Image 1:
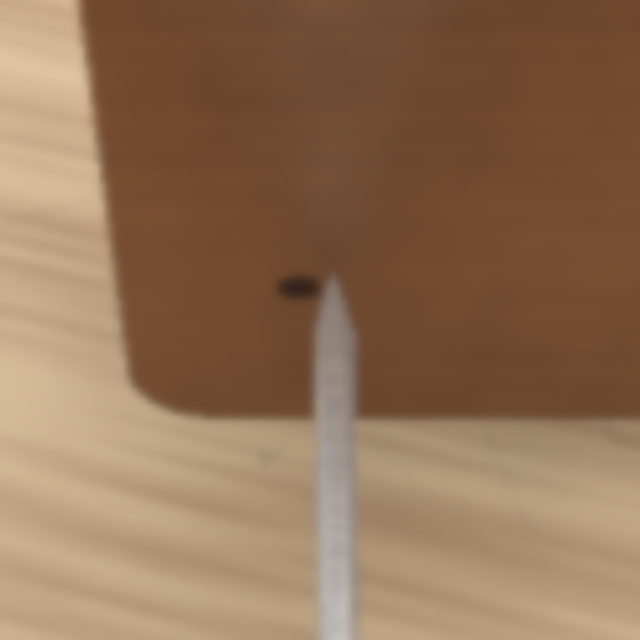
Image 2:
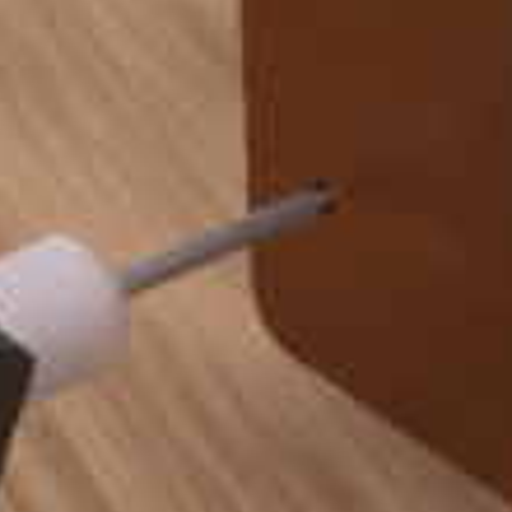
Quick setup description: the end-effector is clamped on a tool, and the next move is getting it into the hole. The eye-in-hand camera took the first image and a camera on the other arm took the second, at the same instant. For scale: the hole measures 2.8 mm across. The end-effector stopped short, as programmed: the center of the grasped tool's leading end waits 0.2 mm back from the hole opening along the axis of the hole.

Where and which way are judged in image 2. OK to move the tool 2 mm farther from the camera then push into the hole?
Not yet. Tilt the tool's back end 3° up in the image, pivoting on its tip. Then make that move, and push it straight in.
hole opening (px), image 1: (298, 287)
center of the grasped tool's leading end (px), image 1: (332, 277)
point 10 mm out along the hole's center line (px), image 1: (297, 449)
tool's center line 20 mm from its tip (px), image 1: (338, 631)
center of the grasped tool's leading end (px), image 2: (336, 192)
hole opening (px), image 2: (323, 198)
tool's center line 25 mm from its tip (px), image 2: (69, 308)
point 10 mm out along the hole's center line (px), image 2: (219, 236)
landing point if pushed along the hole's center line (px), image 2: (338, 191)
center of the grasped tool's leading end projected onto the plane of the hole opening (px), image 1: (332, 275)
